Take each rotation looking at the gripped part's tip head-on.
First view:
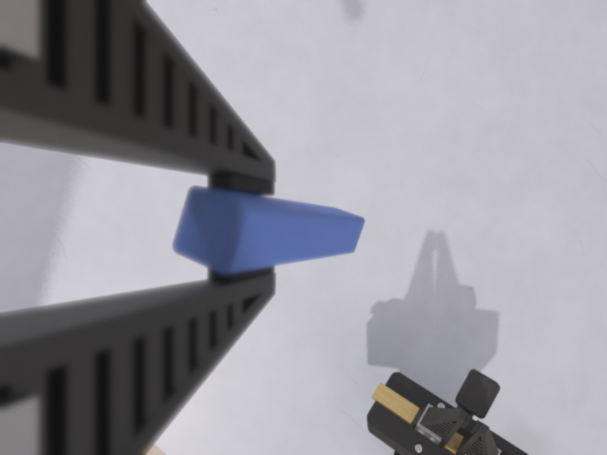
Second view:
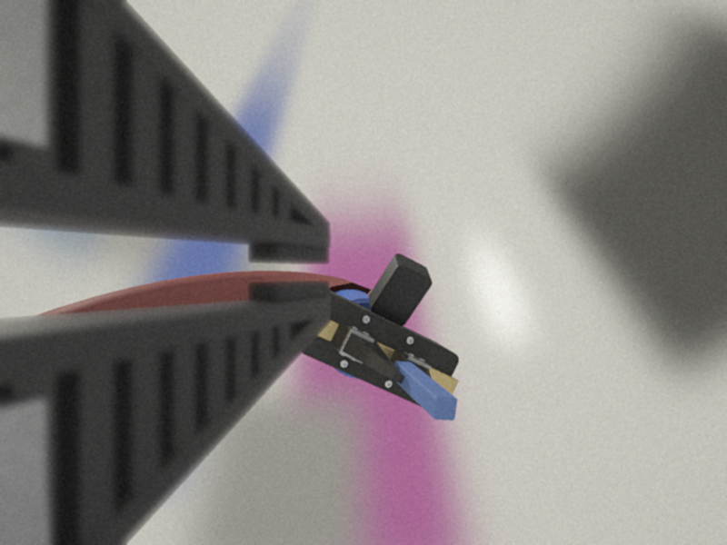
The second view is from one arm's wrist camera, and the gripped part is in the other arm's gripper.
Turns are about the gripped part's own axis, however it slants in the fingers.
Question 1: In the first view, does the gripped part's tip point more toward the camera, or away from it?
away

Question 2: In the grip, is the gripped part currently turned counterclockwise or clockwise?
counterclockwise
